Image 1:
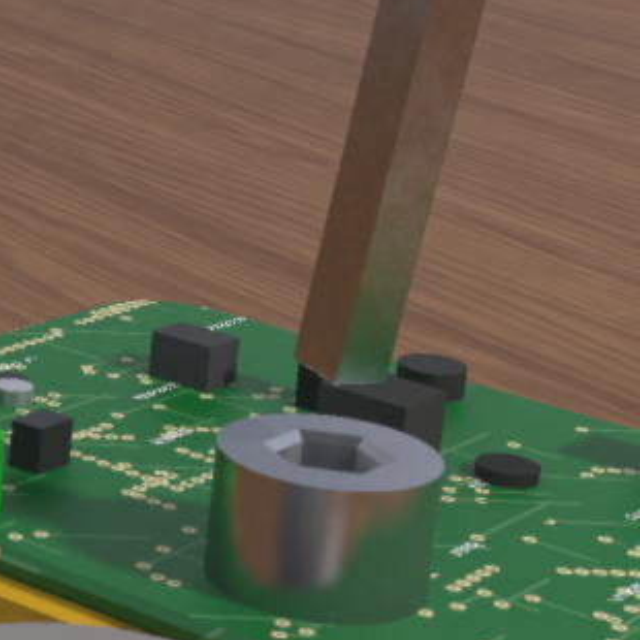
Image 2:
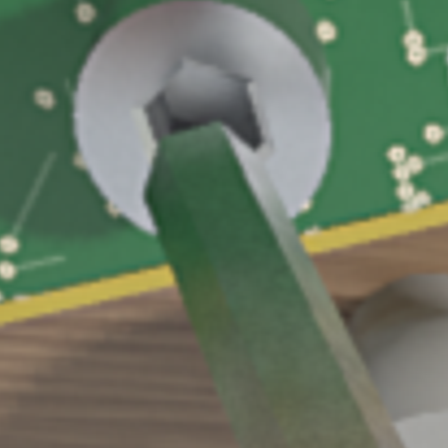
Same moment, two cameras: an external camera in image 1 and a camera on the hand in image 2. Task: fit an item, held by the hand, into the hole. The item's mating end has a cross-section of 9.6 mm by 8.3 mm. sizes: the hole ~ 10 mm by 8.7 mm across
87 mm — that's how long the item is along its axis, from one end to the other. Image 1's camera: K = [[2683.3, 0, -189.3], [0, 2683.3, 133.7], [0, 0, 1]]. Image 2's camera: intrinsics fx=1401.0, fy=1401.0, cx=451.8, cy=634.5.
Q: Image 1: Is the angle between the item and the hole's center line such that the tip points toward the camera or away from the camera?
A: away
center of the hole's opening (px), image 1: (329, 451)
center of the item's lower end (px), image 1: (341, 360)
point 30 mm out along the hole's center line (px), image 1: (364, 129)
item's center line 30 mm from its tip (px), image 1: (415, 69)
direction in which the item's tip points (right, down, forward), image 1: [-0.11, 0.86, 0.50]
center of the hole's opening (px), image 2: (204, 130)
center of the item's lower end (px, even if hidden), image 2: (200, 175)
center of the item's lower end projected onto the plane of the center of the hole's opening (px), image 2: (206, 129)
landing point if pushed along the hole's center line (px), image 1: (331, 451)
